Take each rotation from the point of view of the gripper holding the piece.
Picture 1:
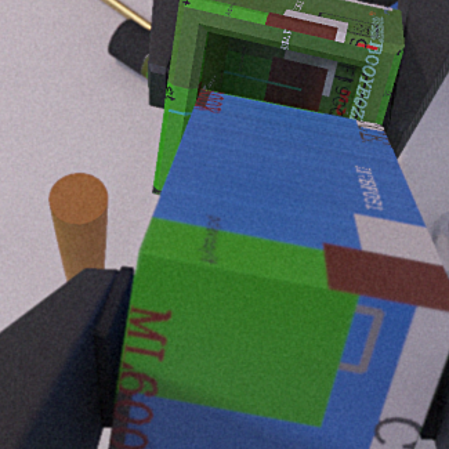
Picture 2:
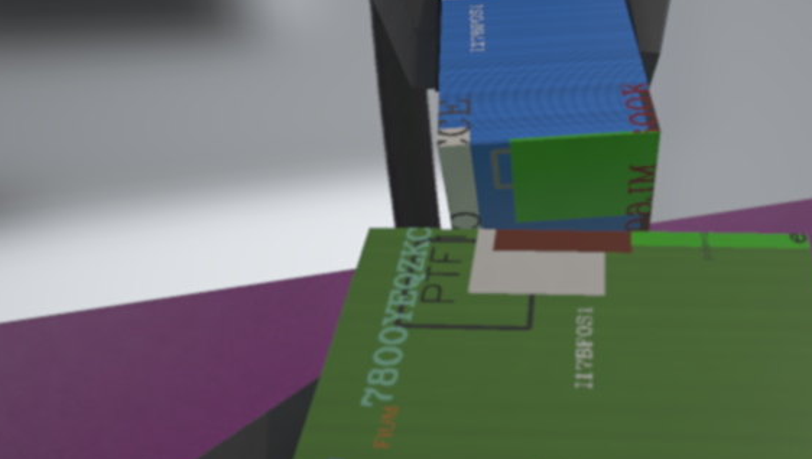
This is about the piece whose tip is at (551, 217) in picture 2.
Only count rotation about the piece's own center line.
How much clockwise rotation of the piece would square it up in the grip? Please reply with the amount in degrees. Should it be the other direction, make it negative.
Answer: -11
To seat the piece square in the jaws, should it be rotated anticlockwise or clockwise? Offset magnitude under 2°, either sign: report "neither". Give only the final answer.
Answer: anticlockwise
